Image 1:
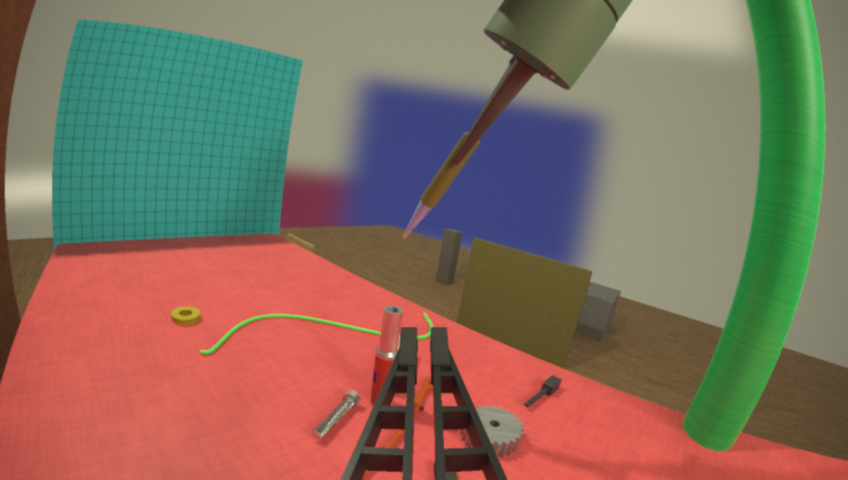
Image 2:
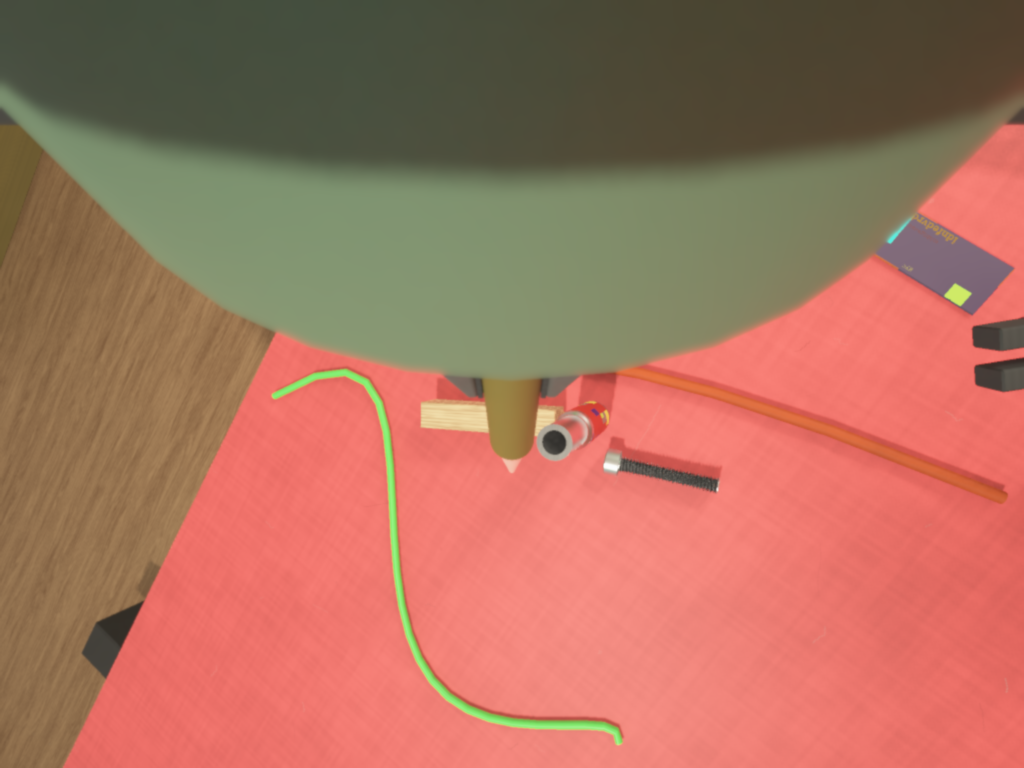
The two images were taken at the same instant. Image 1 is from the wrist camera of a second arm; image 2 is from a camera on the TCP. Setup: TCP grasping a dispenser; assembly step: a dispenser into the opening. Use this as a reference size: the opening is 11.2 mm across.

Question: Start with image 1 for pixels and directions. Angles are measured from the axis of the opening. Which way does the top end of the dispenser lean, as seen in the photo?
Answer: Right

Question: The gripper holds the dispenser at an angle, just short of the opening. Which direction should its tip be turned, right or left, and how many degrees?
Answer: Right, 22 degrees

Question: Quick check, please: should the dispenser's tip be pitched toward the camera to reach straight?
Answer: Yes

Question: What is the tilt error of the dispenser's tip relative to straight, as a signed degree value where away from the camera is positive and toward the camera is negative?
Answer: +22°

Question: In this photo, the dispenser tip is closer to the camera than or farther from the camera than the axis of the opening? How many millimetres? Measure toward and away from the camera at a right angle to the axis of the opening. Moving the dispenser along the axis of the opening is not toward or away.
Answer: 0.0 mm
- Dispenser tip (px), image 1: (403, 238)
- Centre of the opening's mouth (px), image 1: (393, 309)
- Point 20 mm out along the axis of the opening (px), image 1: (396, 287)
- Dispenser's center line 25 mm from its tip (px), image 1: (419, 214)
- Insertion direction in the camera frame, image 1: [-0.15, 0.97, 0.19]
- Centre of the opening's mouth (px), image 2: (554, 442)
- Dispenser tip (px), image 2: (512, 470)
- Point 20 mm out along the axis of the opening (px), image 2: (542, 449)
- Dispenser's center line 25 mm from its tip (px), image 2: (512, 450)
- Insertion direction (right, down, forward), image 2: [0.31, -0.05, 0.95]
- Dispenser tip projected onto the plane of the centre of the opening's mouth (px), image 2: (554, 442)
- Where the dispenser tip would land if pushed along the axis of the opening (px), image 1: (393, 309)

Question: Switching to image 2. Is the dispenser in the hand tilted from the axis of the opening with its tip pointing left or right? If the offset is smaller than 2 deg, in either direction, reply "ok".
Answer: Left

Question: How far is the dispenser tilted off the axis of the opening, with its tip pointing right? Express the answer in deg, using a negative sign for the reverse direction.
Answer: -16
